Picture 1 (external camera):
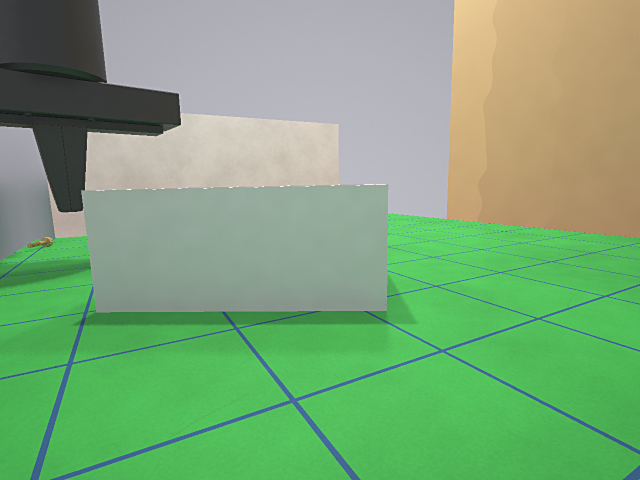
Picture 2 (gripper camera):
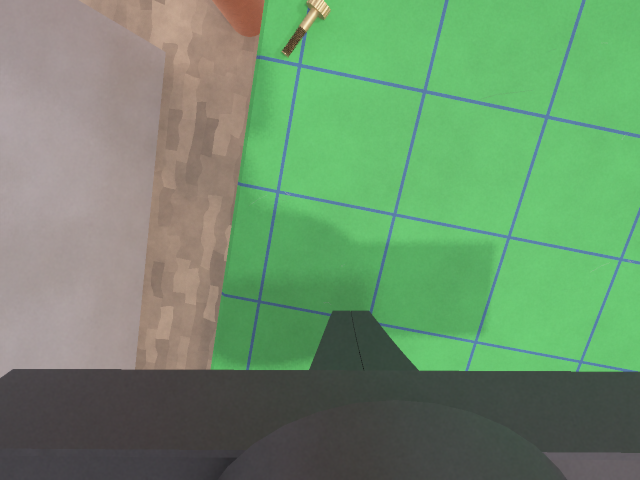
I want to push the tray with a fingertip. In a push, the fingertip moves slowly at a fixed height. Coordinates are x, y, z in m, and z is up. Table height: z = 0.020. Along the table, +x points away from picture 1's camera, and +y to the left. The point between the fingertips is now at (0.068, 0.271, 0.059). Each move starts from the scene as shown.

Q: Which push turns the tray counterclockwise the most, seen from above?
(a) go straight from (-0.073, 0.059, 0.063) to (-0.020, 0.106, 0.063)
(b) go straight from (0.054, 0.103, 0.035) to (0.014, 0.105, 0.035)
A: (a)

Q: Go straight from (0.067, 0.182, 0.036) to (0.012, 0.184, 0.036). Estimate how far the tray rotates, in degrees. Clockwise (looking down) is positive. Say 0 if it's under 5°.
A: -23

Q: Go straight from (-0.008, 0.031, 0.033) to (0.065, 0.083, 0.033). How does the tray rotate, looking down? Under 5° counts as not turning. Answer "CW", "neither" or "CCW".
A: CCW

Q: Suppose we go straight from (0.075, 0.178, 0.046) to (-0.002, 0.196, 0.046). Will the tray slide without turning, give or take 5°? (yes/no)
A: no

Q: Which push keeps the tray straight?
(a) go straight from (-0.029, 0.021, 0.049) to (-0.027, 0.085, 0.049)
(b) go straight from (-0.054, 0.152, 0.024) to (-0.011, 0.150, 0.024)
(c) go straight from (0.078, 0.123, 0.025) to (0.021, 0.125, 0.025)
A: (c)

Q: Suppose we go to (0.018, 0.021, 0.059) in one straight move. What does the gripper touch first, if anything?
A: The tray

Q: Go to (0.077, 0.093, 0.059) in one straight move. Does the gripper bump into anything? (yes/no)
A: no

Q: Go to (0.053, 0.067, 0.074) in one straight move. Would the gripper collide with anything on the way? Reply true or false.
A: false
